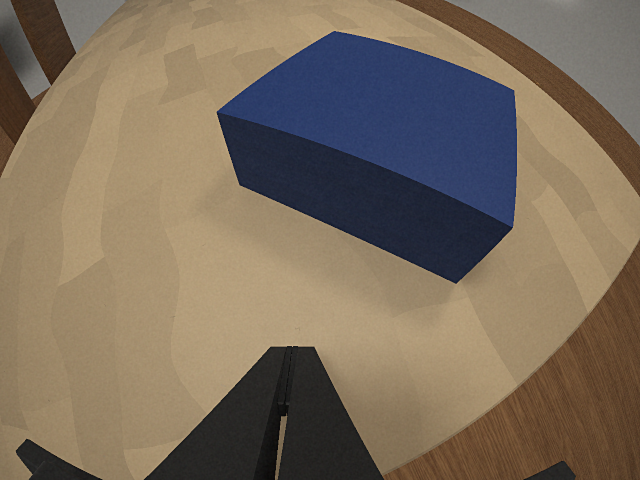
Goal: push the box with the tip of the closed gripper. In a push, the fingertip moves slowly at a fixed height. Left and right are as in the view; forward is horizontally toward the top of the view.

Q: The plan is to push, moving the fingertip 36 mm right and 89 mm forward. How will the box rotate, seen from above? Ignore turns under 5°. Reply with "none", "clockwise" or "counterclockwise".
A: none

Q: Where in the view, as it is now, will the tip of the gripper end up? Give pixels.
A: (369, 173)

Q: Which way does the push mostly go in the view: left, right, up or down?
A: up

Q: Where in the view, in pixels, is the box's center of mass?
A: (389, 125)

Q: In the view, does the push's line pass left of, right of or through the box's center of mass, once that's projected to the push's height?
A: Through it

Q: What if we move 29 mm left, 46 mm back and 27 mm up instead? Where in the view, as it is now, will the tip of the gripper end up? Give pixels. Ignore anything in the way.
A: (184, 477)

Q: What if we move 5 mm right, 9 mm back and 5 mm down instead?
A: (307, 375)

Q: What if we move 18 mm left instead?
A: (247, 349)
